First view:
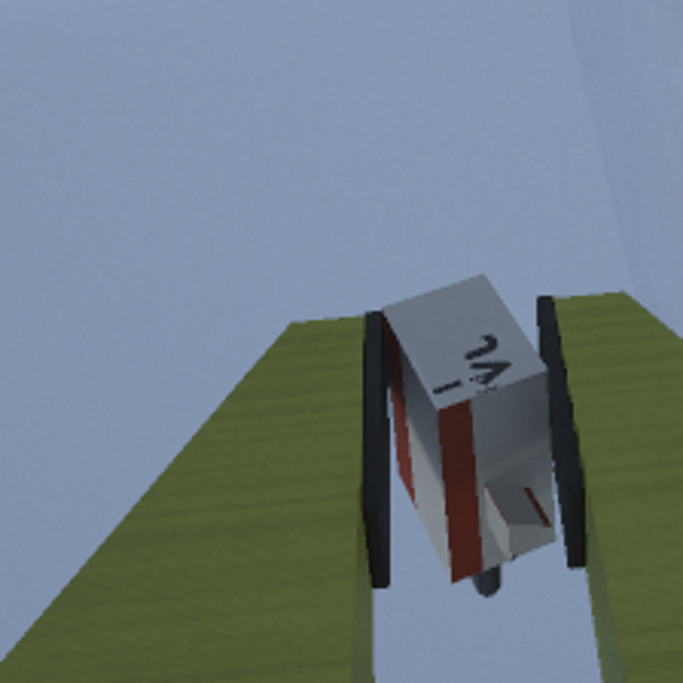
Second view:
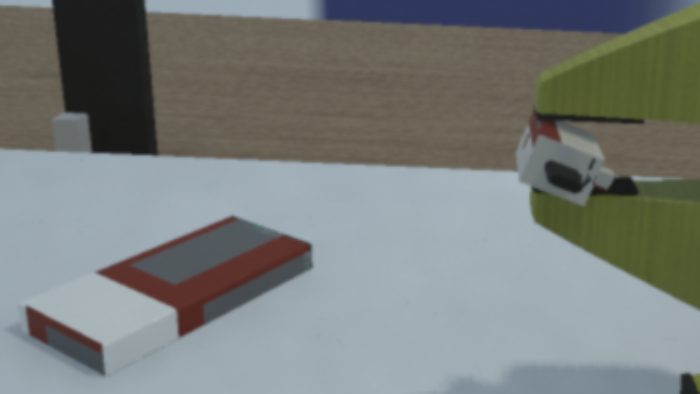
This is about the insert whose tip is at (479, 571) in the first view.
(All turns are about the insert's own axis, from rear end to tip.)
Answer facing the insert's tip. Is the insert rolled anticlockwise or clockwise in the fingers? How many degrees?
clockwise, 19°
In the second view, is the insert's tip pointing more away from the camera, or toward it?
toward
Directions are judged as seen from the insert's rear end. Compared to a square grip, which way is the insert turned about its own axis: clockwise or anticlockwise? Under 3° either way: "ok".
anticlockwise
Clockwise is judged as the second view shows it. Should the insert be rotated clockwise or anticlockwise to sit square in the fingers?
anticlockwise
